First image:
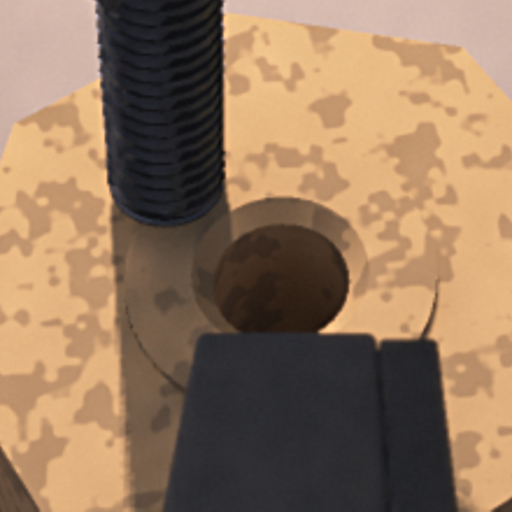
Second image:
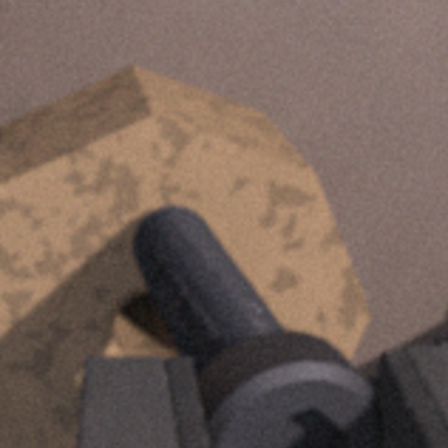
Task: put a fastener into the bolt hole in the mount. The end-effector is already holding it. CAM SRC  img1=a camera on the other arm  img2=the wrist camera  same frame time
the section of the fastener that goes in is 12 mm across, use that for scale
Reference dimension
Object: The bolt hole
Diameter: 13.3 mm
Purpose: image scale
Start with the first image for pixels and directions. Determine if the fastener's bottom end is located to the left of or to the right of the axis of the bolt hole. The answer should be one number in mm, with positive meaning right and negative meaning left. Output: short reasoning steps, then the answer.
Leading end at [166, 182], bolt hole at [280, 271]
Gap along the axis ≈ 0.7 mm
Pushed straight in, it lands at [167, 186]
Its miss has a component of 101.6 px left
Scale that way ≈ 10.25 px/mm
Offset = 101.6 / 10.25 = 9.9 mm
Answer: -9.9
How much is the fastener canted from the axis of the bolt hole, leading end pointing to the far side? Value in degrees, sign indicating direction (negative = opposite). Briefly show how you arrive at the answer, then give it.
If it were straight, the fastener would be seen about 35° from end-on
It's seen about 39° from end-on
Its back end leans 39 - 35 = 4° to the far side, so its leading end points to the near side
Answer: -4
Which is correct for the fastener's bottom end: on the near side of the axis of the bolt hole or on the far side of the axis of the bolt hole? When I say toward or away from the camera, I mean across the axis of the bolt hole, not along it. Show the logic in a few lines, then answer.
The first image: leading end at [166, 182], bolt hole at [280, 271]
The second image: leading end at [170, 242], bolt hole at [158, 335]
Let g be the gap along the axis, d the offset away from the first image's camera, and s the offset to the right in the first image
s ≈ -9.9 mm
In the first image it looks 9.6 mm out along the axis: 0.54 g + 0.84 d + 0.03 s = 9.6
In the second image it looks -12.6 mm out along the axis: 0.44 g - 0.46 d + 0.77 s = -12.6
Solving: g = 0.6 mm, d = 11.4 mm
Answer: far side
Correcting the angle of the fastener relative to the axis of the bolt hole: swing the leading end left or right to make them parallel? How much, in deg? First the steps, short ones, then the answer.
Leading end at [166, 182]
20 mm back along its center line: [161, 47]
If it were straight, that would be at [148, 59]
The difference has a component of 14.1 px right
At about 10.77 px/mm, that's 14.1 / 10.77 = 1.3 mm
Its back end leans asin(1.3 / 20) = 4° that way, so its leading end points left
Answer: 4 degrees right
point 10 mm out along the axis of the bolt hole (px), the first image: [274, 213]
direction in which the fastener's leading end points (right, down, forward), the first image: [0.00, 0.74, 0.67]
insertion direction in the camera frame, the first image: [0.05, 0.69, 0.72]
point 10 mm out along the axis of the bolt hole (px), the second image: [165, 365]
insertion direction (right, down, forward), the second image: [0.00, -0.24, 0.97]
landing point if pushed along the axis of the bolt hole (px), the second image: [170, 240]
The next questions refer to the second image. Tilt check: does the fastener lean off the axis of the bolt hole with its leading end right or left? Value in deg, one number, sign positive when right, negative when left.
-5
